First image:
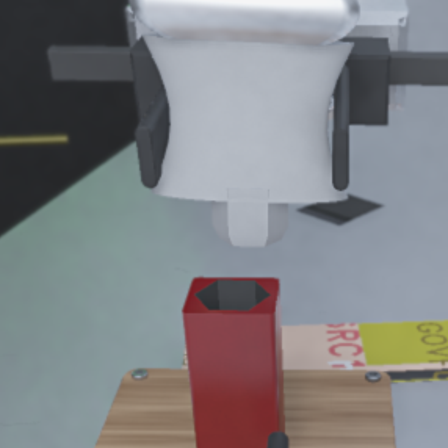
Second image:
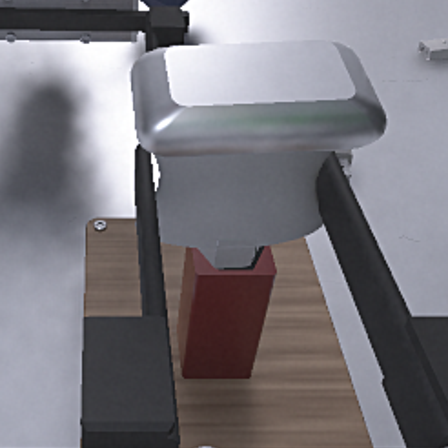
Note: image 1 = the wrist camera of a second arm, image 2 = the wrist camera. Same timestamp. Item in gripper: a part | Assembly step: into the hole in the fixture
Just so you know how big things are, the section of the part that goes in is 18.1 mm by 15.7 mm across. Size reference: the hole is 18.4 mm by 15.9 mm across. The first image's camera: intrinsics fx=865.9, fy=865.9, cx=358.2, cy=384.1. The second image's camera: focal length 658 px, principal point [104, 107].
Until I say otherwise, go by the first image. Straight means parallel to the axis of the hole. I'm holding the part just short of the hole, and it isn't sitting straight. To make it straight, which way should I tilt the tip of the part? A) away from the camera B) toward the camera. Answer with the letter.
A

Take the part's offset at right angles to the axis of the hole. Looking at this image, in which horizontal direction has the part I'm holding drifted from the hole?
To the right.

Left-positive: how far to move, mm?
5.1 mm

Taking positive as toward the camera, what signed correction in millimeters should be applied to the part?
+8.2 mm

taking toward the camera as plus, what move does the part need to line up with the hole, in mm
+8.2 mm

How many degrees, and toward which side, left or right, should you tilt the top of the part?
3 degrees, left

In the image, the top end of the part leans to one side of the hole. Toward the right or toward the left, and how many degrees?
Toward the right, 3°
